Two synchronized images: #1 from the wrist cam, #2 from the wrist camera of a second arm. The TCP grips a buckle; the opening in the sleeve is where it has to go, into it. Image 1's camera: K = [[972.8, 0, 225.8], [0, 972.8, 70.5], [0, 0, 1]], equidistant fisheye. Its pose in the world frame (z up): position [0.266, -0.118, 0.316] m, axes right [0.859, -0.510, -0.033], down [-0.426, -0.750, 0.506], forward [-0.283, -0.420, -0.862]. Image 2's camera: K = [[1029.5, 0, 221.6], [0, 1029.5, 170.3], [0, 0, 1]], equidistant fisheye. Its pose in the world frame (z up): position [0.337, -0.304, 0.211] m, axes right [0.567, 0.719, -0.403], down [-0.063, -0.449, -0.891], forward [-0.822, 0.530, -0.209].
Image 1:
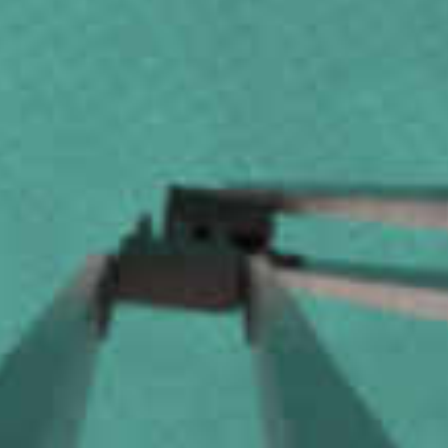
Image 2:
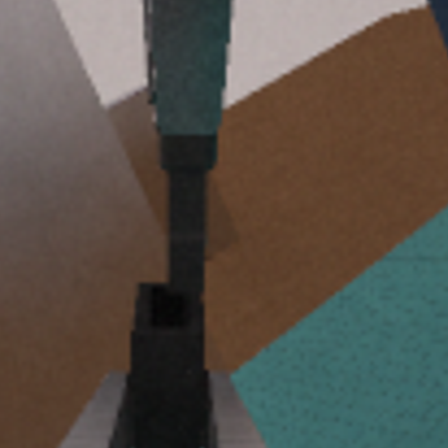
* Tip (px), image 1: (180, 232)
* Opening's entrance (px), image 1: (217, 245)
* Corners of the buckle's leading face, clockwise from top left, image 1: (142, 213), (222, 221), (219, 250), (139, 242)
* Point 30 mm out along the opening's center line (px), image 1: (220, 290)
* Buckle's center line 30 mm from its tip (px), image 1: (178, 275)
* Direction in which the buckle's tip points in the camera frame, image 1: [-0.03, -0.10, 0.99]
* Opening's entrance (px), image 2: (169, 306)
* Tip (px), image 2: (186, 276)
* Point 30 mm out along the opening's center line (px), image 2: (170, 128)
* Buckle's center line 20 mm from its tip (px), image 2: (187, 163)
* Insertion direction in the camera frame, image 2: [-0.02, 0.97, 0.23]
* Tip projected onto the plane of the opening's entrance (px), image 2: (186, 289)
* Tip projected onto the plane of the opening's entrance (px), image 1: (180, 229)
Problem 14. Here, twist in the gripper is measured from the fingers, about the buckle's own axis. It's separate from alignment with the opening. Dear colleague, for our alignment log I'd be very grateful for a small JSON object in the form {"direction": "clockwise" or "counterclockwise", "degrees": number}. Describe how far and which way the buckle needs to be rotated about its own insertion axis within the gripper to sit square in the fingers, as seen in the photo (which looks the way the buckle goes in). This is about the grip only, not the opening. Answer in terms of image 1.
{"direction": "counterclockwise", "degrees": 5}
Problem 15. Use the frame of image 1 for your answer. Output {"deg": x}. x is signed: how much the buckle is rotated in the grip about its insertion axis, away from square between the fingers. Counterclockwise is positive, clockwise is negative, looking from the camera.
{"deg": -5}
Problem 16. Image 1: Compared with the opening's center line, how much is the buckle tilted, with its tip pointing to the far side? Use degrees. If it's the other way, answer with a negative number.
0
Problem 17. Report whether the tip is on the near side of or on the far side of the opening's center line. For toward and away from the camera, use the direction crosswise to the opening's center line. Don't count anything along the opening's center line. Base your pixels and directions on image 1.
Near side
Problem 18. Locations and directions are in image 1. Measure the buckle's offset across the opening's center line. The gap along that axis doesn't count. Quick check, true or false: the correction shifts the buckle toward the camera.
False
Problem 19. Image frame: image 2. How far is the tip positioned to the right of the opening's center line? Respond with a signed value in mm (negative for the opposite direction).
2.9
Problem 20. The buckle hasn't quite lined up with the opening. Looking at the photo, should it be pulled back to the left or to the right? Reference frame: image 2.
It should be pulled back to the left.
